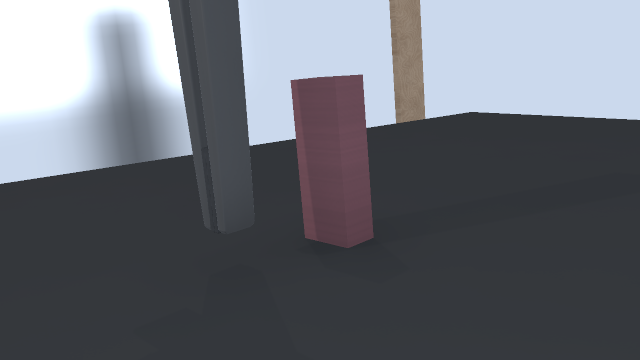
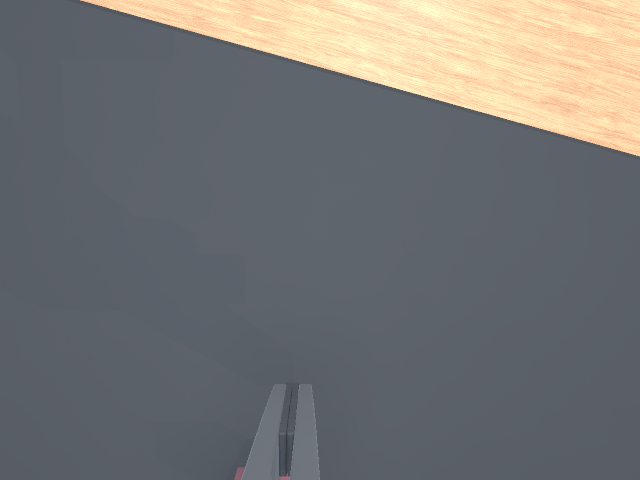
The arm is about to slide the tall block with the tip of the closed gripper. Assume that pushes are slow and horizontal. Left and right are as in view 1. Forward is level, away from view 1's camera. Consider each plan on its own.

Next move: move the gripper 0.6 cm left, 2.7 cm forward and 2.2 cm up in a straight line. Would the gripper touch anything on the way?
No

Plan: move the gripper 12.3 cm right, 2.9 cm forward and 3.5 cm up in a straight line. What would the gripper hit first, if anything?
The tall block

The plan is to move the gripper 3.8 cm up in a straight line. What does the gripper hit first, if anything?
Nothing
